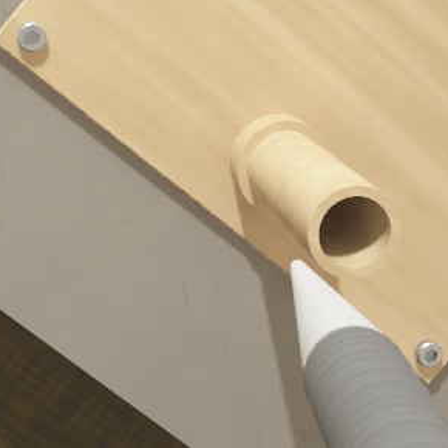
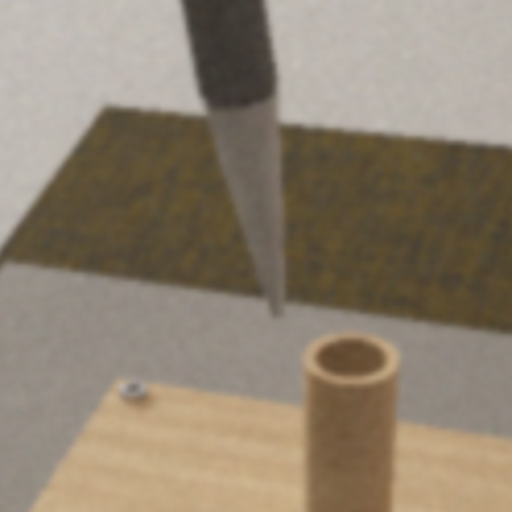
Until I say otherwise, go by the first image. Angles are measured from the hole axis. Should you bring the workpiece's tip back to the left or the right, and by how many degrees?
The left, 8°
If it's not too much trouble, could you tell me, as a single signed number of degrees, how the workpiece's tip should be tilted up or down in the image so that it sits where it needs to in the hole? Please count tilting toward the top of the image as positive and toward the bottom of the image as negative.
+3°
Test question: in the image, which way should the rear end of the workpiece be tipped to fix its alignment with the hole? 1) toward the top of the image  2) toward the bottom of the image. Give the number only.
2
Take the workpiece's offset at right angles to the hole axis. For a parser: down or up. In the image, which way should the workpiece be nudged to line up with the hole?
up
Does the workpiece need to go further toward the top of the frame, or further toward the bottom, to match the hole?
Further toward the top
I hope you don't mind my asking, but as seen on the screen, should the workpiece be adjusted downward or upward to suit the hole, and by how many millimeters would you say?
Upward, 0.8 mm
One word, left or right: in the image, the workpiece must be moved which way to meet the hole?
right
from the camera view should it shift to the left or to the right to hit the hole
to the right
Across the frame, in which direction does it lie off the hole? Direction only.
left
